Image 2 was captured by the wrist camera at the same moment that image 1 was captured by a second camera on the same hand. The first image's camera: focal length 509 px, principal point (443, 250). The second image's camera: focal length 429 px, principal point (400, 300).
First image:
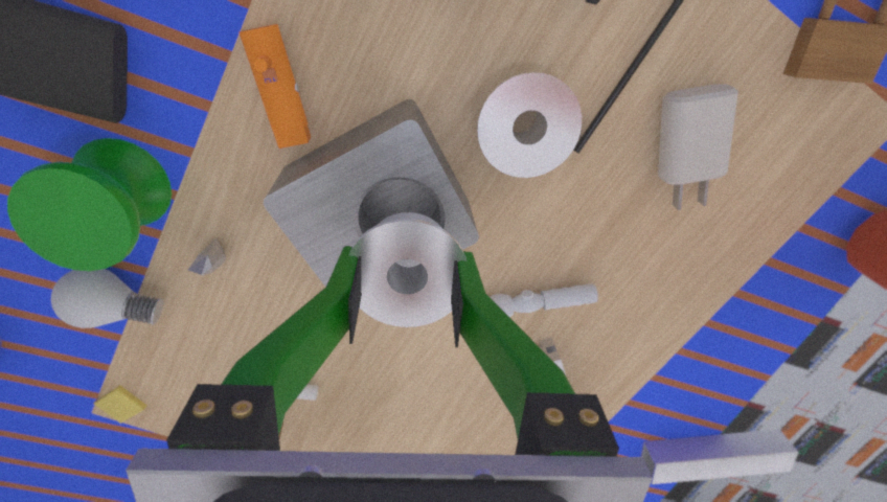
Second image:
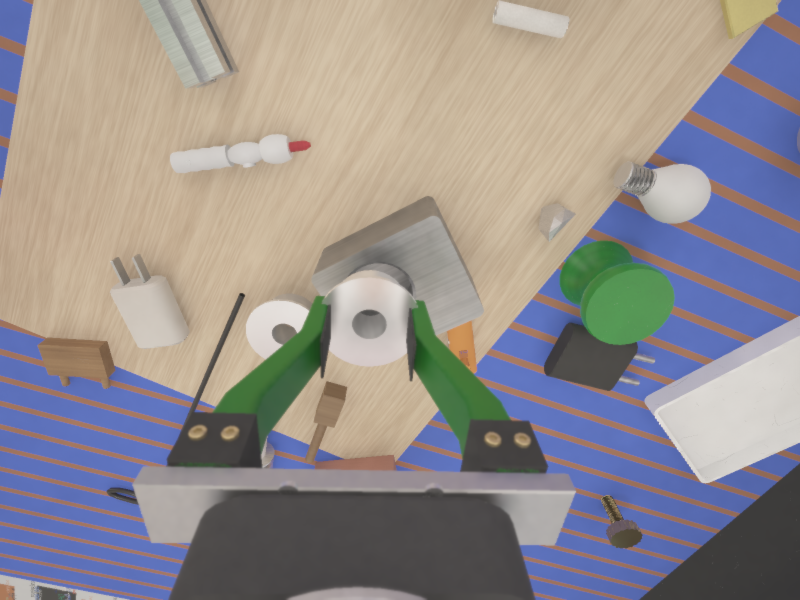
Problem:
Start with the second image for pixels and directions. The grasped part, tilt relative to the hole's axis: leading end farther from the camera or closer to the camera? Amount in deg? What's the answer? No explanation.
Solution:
0 deg
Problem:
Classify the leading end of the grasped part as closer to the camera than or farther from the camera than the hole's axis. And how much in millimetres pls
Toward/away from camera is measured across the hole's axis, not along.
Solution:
5.2 mm closer
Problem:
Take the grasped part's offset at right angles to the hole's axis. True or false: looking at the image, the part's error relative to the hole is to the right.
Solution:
False
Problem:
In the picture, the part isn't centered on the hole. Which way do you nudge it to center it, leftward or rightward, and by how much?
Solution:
Rightward, 4.0 mm
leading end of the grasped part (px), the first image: (408, 250)
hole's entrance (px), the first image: (399, 220)
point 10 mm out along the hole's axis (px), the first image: (399, 230)
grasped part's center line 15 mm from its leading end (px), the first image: (407, 269)
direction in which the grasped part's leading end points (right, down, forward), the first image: [-0.04, -0.47, 0.88]
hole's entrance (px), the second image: (379, 296)
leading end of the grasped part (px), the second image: (370, 302)
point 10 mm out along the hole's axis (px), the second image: (378, 305)
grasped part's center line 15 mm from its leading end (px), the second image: (369, 318)
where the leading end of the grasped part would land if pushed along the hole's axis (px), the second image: (372, 286)
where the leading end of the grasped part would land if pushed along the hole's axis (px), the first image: (408, 231)
